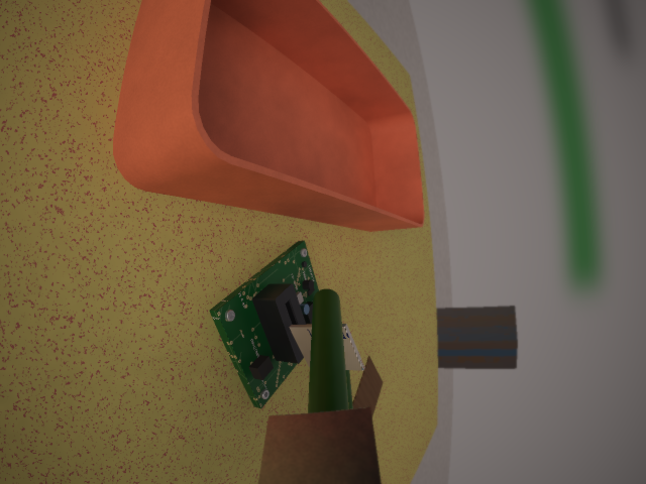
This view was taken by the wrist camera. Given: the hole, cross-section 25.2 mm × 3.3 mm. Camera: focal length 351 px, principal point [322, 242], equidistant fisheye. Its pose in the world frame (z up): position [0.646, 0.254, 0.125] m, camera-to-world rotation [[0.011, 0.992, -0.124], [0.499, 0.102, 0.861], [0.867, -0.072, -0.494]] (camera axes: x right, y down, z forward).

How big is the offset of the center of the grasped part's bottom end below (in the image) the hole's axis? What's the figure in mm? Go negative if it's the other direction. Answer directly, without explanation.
10.3

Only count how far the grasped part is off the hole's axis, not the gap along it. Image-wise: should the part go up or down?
Up

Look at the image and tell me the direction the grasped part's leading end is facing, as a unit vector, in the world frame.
[0.08, 0.16, -0.98]

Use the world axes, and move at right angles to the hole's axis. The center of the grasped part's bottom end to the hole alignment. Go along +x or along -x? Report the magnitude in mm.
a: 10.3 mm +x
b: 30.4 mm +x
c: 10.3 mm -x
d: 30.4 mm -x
c

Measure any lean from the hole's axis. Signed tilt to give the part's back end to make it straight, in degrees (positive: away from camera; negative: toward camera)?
+10°

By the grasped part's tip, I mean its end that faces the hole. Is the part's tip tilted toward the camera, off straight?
No.

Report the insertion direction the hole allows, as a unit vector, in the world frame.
[0.00, 0.00, -1.00]

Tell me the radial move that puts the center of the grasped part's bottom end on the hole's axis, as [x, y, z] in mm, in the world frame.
[-10.3, 1.2, 0.0]

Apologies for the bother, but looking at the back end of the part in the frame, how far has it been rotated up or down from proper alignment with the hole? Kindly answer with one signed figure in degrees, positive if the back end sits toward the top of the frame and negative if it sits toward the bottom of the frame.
+3°

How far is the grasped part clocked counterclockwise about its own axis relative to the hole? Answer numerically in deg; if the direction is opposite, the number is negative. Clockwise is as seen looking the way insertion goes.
0

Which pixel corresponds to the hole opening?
[295, 324]

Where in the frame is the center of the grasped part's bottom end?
[300, 346]

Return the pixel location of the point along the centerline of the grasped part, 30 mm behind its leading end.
[351, 348]

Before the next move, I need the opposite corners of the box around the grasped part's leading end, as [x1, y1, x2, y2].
[288, 324, 310, 366]

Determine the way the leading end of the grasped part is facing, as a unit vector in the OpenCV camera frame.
[-0.77, 0.16, 0.62]

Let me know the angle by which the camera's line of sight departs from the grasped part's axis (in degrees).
47 degrees

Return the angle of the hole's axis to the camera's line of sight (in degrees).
56 degrees

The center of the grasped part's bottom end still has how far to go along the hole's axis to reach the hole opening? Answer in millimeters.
3.3 mm
